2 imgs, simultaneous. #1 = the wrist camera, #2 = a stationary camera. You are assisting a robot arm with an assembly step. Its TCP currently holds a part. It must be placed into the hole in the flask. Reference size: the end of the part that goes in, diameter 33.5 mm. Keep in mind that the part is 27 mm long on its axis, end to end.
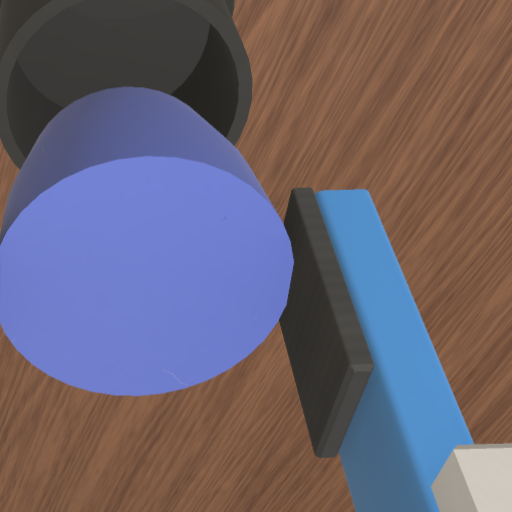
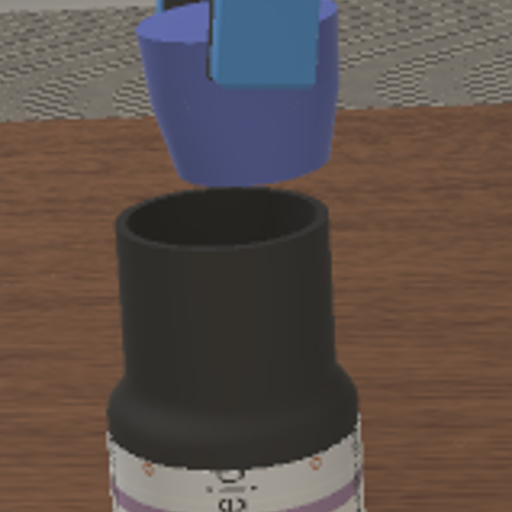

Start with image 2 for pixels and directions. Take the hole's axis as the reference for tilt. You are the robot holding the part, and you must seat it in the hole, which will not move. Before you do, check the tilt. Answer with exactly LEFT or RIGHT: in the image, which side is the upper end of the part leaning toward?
LEFT
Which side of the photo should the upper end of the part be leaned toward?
The right.
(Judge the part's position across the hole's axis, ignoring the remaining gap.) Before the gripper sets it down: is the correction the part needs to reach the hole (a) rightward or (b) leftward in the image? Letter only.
b
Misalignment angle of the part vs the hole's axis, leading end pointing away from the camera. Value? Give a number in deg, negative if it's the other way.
1
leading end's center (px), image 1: (123, 175)
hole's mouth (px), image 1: (122, 105)
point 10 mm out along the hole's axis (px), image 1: (127, 140)
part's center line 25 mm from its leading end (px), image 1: (140, 280)
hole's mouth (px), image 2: (221, 216)
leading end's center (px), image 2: (253, 163)
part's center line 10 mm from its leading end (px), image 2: (247, 108)
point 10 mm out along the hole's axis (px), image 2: (218, 162)
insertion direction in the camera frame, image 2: [0.06, 0.99, 0.16]
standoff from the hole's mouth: 9 mm
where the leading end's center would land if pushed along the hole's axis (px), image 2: (256, 213)
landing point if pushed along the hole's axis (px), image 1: (118, 141)
